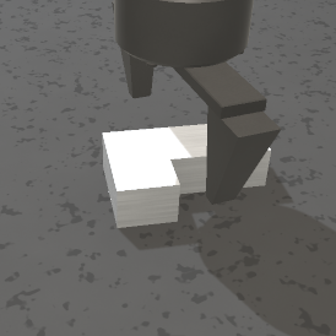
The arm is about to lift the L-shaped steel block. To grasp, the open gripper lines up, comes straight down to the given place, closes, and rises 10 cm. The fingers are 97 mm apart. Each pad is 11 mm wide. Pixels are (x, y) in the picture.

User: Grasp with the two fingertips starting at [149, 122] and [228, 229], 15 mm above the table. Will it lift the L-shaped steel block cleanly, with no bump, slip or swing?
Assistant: Yes.
